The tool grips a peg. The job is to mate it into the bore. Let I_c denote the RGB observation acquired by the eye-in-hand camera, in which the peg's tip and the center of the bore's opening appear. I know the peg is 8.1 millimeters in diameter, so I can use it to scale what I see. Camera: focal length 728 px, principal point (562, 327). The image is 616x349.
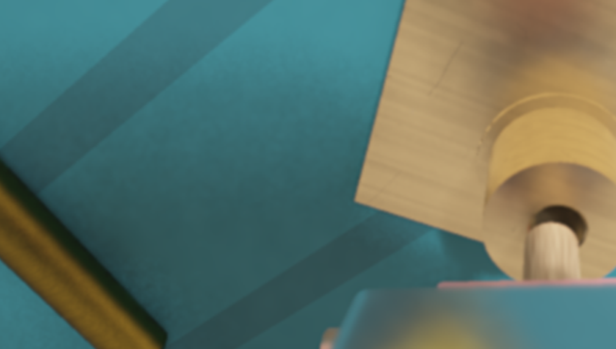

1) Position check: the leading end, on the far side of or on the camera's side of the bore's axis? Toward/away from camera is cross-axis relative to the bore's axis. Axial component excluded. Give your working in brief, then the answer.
Leading end at (550, 241), bore at (557, 230)
Gap along the axis ≈ 1.9 mm
Pushed straight in, it lands at (550, 235)
Its miss has a component of 4.6 px away from the camera
Scale that way ≈ 5.57 px/mm
Offset = 4.6 / 5.57 = 0.8 mm
Final answer: far side
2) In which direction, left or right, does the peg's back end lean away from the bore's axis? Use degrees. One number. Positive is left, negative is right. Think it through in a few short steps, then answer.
Leading end at (550, 241)
10 mm back along its center line: (551, 282)
If it were straight, that would be at (551, 282)
The difference has a component of 0.0 px left
At about 7.17 px/mm, that's 0.0 / 7.17 = 0.0 mm
Its back end leans asin(0.0 / 10) = 0° that way
Final answer: 0
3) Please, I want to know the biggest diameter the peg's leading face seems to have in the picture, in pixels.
38 px
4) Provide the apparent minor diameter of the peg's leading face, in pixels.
32 px
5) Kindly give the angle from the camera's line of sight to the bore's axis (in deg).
33°
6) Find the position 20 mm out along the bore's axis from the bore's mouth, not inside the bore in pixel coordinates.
(560, 314)
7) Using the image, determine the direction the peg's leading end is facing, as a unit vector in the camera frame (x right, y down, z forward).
[-0.02, -0.65, 0.76]
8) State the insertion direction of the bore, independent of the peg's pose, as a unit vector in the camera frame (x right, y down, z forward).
[-0.02, -0.65, 0.76]
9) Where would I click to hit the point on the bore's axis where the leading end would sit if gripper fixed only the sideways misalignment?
(558, 237)
